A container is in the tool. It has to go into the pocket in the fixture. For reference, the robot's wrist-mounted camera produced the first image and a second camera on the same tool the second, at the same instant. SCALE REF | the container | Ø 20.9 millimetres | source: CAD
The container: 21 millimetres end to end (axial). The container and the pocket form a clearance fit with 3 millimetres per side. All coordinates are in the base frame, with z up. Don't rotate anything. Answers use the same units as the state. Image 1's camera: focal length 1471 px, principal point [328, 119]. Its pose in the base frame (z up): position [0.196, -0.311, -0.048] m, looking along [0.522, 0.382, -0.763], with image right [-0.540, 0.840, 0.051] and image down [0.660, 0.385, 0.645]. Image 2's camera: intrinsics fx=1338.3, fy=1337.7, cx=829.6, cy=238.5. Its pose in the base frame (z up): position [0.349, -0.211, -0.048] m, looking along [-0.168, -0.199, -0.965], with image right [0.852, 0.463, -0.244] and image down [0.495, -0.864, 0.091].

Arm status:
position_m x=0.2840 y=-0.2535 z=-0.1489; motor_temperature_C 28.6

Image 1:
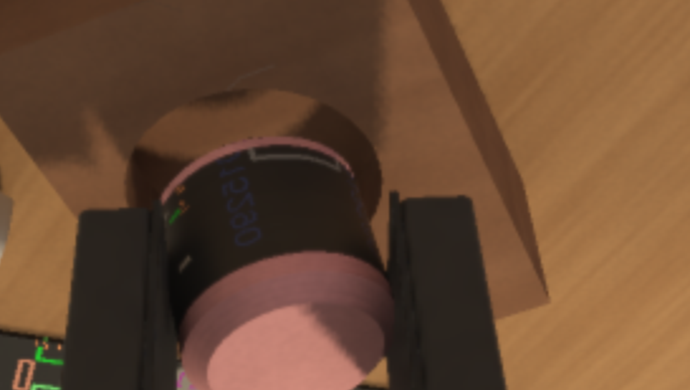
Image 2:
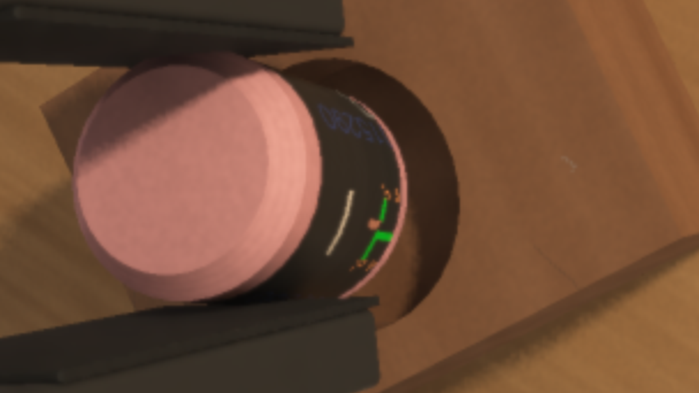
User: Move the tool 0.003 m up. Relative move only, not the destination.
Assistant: x=0.0000 y=0.0000 z=0.0030
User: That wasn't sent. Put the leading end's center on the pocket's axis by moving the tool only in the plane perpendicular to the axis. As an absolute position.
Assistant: x=0.2847 y=-0.2530 z=-0.1489
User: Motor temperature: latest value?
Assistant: 28.6 C
